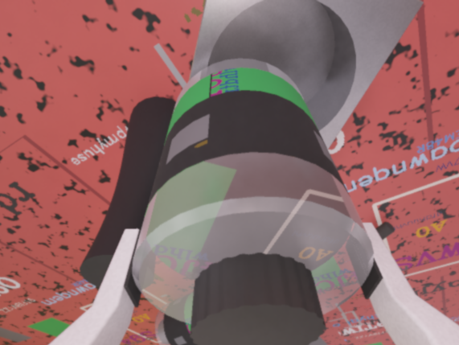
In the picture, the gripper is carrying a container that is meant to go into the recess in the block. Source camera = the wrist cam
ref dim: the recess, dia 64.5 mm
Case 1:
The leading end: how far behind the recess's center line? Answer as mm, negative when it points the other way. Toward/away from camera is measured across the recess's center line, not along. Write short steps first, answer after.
Leading end at (239, 125), recess at (280, 84)
Gap along the axis ≈ 0.1 mm
Pushed straight in, it lands at (239, 125)
Its miss has a component of 30.1 px away from the viewer
Scale that way ≈ 2.02 px/mm
Offset = 30.1 / 2.02 = 14.9 mm
Answer: +14.9
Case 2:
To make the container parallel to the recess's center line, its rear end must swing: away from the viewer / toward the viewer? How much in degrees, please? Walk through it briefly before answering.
If it were straight, the container would be seen about 30° from end-on
It's seen about 30° from end-on
Its rear end leans 30 - 30 = 0°
Answer: 0°
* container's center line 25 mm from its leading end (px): (242, 156)
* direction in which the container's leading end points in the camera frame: [-0.04, -0.68, 0.73]
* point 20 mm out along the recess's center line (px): (288, 105)
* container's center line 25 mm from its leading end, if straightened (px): (242, 156)
